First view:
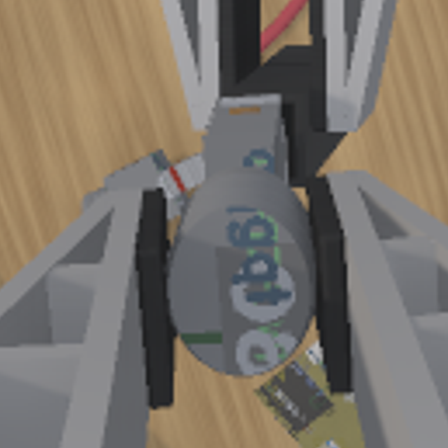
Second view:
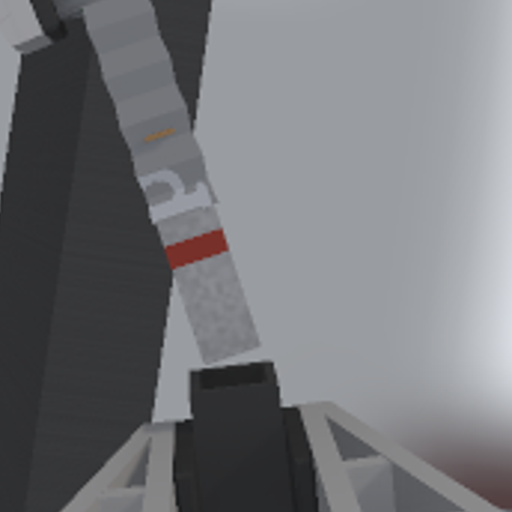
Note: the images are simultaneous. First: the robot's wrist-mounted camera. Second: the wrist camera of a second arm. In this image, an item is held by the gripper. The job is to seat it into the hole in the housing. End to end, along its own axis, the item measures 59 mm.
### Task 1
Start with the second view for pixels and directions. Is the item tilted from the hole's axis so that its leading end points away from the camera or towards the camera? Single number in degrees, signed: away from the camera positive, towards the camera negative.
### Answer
2

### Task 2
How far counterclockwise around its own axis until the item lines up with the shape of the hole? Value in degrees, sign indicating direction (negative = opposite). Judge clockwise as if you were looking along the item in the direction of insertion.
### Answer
-3

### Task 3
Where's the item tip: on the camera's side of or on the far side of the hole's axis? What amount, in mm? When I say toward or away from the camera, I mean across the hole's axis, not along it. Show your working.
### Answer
The second view: leading end at x=230, y=348, hole at x=232, y=376
The first view: leading end at x=260, y=161, hole at x=266, y=140
Let g be the gap along the axis, d the offset away from the second view's camera, and s the offset to the right in the second view
s ≈ 0.1 mm
In the second view it looks 3.5 mm out along the axis: 0.98 g + 0.22 d = 3.5
In the first view it looks 1.4 mm across the axis (right is positive): 0.69 d - 0.72 s = 1.4
Solving: g = 3.1 mm, d = 2.1 mm
Answer: 2.1 mm to the far side

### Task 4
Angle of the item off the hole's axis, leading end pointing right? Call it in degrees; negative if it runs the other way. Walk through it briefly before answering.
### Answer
Leading end at x=230, y=348
30 mm back along its center line: x=151, y=116
If it were straight, that would be at x=199, y=104
The difference has a component of 48.8 px left
At about 8.27 px/mm, that's 48.8 / 8.27 = 5.9 mm
Its rear end leans asin(5.9 / 30) = 11° that way, so its leading end points right
Answer: 11

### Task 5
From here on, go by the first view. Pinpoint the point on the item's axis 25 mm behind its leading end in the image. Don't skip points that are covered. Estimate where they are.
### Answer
x=253, y=207

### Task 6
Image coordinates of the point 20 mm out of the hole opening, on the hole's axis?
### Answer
x=229, y=179

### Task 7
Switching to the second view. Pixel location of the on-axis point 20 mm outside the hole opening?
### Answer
x=212, y=213

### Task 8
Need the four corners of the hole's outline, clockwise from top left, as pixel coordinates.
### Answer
x=201, y=371, x=260, y=364, x=264, y=381, x=202, y=389

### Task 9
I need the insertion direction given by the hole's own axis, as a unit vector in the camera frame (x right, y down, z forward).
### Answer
[0.13, 0.99, -0.05]

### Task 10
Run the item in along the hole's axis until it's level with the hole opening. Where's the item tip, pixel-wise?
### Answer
x=232, y=372

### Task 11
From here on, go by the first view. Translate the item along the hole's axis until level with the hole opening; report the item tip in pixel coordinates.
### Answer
x=265, y=156

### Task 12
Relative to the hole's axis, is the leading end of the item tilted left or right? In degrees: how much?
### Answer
11° left

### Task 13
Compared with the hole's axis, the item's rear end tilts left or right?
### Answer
right
